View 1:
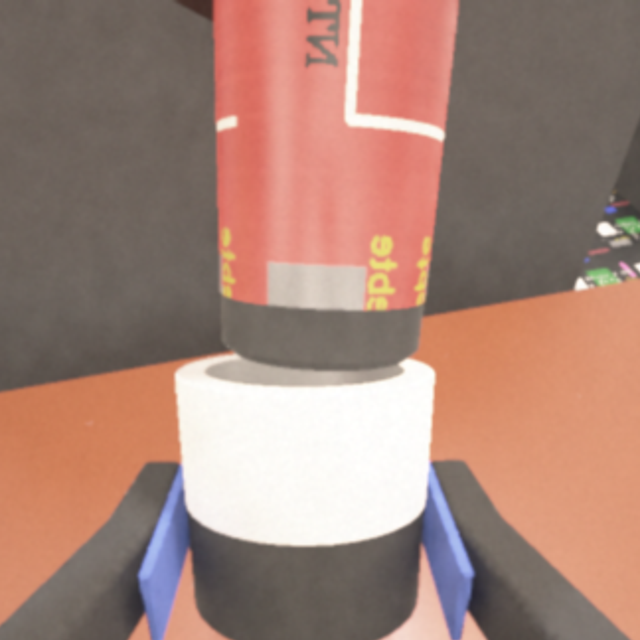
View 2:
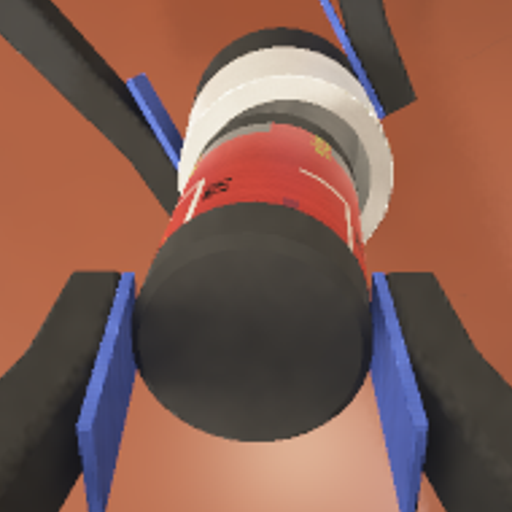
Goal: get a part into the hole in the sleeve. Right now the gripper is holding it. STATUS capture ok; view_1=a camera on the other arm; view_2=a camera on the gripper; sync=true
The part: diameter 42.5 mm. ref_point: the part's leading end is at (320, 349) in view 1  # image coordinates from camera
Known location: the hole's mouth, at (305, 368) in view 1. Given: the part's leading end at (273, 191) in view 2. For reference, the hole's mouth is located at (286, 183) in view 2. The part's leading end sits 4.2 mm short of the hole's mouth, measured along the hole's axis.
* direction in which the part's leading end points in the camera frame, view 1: [-0.04, 0.91, 0.41]
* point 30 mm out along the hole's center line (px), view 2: (290, 232)
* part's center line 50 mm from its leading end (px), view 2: (260, 277)
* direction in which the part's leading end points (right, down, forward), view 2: [0.06, -0.46, 0.88]
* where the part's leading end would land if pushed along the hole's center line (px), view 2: (273, 185)
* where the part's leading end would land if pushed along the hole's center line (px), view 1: (320, 369)
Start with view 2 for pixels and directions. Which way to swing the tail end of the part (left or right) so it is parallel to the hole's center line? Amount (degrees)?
right, 4 degrees
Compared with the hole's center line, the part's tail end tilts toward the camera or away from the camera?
toward
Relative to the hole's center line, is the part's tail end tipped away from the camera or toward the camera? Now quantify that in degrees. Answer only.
toward, 3 degrees
